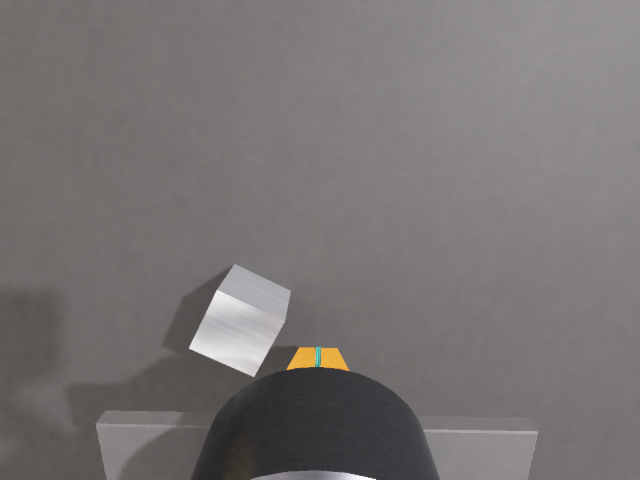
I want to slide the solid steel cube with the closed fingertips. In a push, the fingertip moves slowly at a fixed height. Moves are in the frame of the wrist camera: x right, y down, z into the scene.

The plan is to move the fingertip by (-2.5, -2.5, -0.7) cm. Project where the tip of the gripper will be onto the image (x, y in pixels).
(257, 296)

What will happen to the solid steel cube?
It slides, and turns counterclockwise by about 40° (seen from above).
